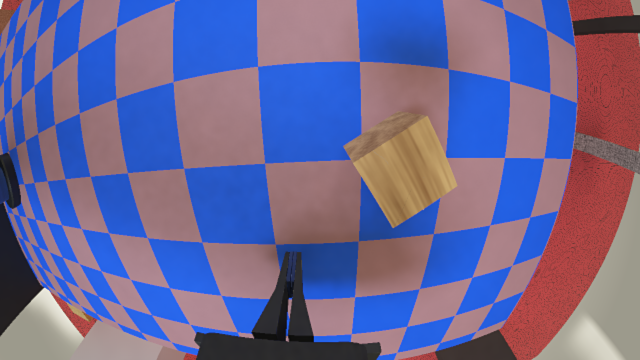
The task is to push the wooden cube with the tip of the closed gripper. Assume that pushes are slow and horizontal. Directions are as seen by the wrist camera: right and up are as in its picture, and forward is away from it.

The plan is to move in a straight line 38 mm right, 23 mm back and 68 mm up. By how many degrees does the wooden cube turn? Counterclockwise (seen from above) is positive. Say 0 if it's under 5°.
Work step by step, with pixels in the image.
The push goes from [294, 260] to [358, 151].
In the image, it goes mostly up.
The center of mass is at [397, 163]. Projected to the push's height, it's at [389, 157].
The push's line passes left of the center of mass.
Pushing up, left of the center of mass, turns it clockwise.
Answer: -30
